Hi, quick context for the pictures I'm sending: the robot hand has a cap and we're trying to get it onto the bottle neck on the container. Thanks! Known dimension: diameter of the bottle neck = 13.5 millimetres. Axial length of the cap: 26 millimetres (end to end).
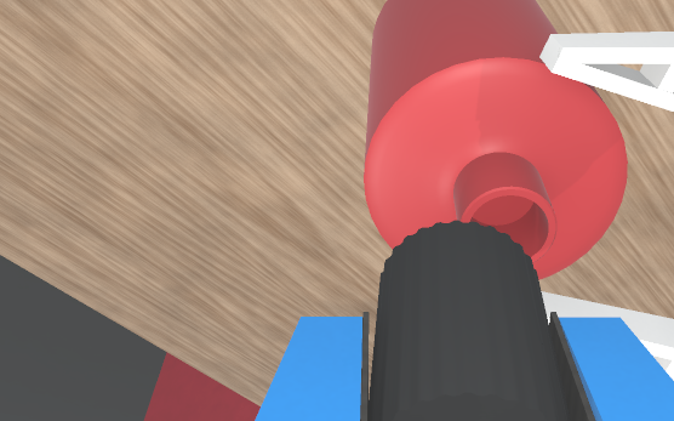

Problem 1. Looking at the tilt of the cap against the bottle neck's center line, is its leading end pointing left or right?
right
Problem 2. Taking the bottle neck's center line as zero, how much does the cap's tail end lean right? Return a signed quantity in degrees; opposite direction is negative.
-3
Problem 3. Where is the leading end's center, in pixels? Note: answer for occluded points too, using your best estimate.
(458, 288)
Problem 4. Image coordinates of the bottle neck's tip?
(508, 230)
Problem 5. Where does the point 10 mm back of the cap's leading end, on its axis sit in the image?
(462, 346)
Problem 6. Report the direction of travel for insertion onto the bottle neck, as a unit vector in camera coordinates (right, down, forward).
[0.01, -0.36, 0.93]
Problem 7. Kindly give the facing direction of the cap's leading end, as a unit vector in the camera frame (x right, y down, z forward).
[0.06, -0.36, 0.93]
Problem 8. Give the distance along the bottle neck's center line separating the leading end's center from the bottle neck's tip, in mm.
11.1
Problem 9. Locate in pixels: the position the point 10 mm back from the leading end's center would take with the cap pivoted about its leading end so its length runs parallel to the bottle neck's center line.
(466, 346)
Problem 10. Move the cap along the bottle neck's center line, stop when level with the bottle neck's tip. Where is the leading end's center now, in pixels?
(451, 236)
